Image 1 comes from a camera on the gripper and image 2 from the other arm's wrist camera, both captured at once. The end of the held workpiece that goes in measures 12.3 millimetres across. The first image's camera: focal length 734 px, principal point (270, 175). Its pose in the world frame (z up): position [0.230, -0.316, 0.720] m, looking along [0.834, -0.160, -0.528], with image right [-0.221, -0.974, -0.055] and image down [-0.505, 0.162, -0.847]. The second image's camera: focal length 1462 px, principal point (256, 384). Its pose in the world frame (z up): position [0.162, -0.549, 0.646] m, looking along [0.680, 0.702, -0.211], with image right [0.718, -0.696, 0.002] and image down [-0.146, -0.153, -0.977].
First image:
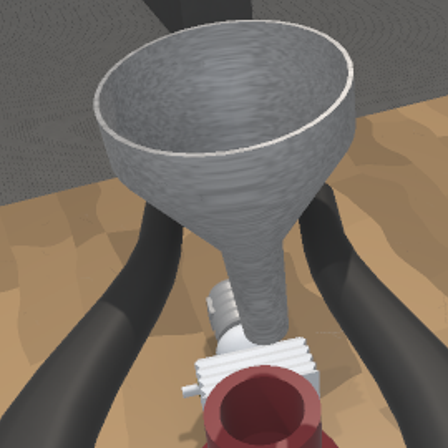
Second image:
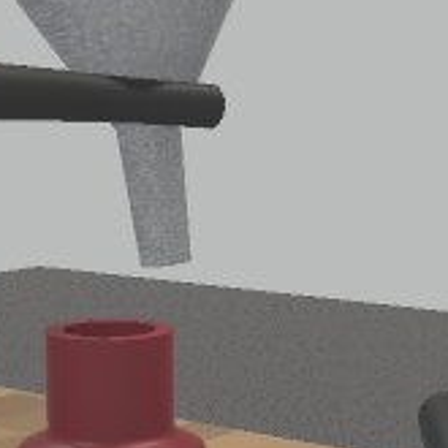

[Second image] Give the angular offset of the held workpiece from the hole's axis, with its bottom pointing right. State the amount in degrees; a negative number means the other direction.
+7
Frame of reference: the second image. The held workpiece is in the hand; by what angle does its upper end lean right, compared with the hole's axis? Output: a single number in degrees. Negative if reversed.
-7
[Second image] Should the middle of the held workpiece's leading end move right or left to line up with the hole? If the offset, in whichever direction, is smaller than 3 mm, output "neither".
Left
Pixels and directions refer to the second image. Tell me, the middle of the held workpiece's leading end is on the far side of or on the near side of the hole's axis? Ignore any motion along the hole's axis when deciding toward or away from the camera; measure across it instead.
Far side
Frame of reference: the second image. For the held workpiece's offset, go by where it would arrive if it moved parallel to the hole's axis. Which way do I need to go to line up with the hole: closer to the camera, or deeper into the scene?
Closer to the camera.
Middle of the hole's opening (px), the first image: (262, 409)
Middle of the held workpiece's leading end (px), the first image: (266, 327)
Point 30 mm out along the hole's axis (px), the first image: (252, 301)
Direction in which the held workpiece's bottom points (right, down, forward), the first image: [0.11, 0.78, 0.61]
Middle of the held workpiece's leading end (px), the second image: (166, 263)
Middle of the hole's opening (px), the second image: (109, 328)
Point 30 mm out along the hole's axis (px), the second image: (106, 171)
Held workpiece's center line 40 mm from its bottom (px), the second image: (138, 52)
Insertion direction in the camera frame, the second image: [0.00, 0.98, 0.21]
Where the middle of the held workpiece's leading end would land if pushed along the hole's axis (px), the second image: (166, 324)
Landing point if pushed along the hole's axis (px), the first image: (269, 367)
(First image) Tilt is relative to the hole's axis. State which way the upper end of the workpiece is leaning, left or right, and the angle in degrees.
Left, 4 degrees
